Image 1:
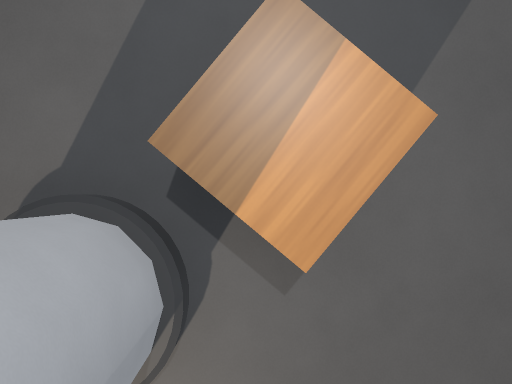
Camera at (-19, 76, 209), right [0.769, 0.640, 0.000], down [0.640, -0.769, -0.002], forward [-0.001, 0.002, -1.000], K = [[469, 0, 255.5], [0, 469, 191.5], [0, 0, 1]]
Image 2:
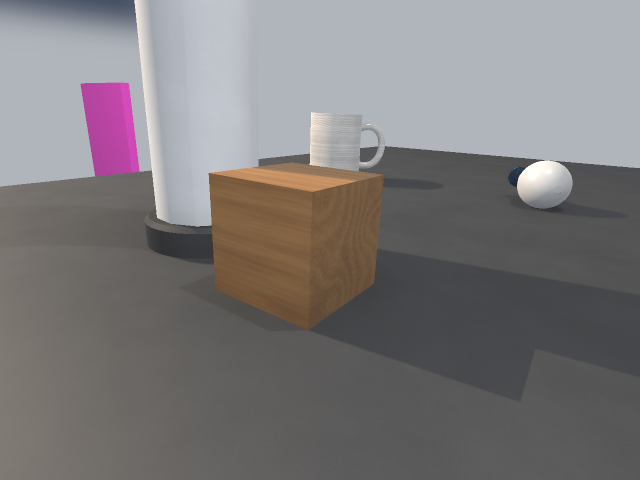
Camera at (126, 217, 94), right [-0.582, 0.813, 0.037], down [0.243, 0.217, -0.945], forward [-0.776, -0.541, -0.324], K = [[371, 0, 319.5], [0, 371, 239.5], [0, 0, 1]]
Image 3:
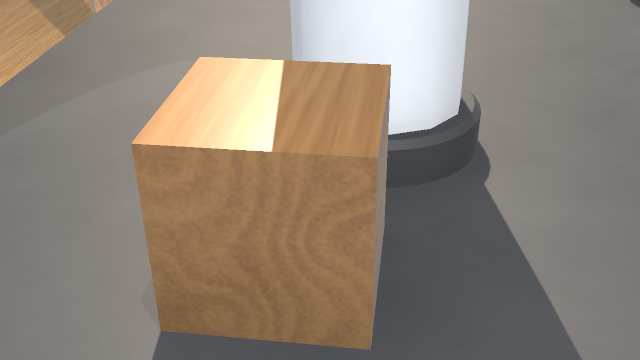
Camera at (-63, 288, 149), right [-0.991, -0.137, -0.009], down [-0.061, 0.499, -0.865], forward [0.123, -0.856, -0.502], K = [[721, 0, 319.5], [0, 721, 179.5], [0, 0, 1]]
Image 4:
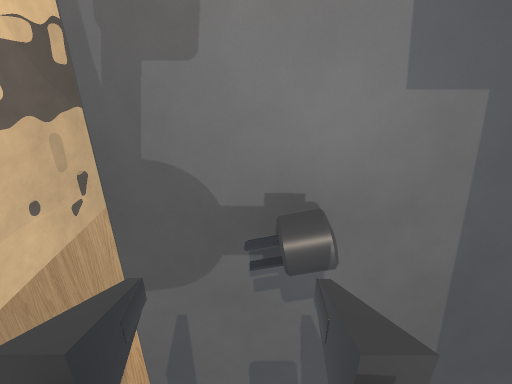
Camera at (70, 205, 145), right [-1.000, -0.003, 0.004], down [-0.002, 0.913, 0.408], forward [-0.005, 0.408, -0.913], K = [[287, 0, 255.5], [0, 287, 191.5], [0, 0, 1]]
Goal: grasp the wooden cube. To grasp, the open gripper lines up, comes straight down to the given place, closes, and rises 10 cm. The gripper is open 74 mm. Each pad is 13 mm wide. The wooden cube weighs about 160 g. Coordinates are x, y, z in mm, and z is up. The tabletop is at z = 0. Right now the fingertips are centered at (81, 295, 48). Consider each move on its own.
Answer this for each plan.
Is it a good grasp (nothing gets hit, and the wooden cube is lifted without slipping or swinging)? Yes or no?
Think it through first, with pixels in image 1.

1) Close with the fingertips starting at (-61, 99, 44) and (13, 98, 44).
Open fingertips: (207, 67) and (368, 202)
Their height above the table: 44 mm
Way in: clear.
The fingers overlap it by 20 mm from their tips.
Width at the pads: 63 mm
Once gripped, the pads press on it head-on.
Weight: about 160 g
Center of mass: (286, 139), 1 mm horizontally from the middle of where it's gripped
The pads can hold that.
Answer: Yes

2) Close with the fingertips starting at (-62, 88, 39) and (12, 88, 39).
Open fingertips: (187, 91) and (343, 223)
Their height above the table: 39 mm
Way in: clear.
The fingers overlap it by 25 mm from their tips.
Width at the pads: 63 mm
Once gripped, the pads press on it head-on.
Weight: about 160 g
Center of mass: (286, 139), 10 mm horizontally from the middle of where it's gripped
The pads can hold that.
Answer: Yes

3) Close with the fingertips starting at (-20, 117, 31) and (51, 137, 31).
Open fingertips: (323, 106) and (501, 186)
Their height above the table: 31 mm
Way in: a finger hits the wooden cube at (345, 68).
Answer: No
